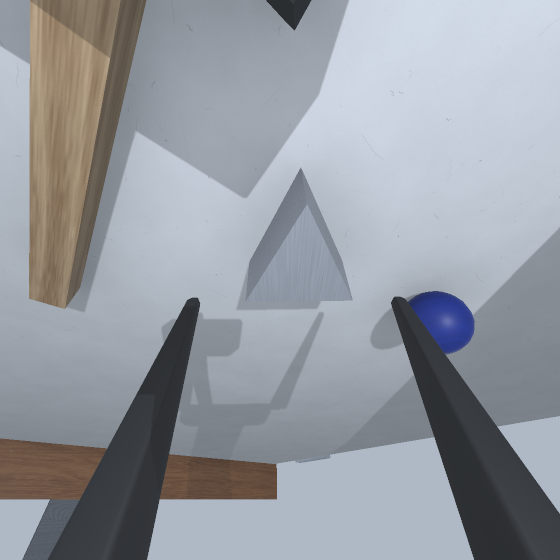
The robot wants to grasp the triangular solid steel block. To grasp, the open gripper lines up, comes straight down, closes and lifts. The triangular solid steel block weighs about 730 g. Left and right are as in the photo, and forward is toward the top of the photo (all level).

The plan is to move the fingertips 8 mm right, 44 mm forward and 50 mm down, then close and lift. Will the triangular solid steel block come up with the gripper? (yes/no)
no

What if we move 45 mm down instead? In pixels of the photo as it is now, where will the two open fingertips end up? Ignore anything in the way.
(214, 243) and (369, 243)

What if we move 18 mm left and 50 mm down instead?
(187, 238) and (339, 238)

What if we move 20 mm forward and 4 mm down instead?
(191, 266) and (405, 265)

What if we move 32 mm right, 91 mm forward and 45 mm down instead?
(253, 39) and (525, 41)
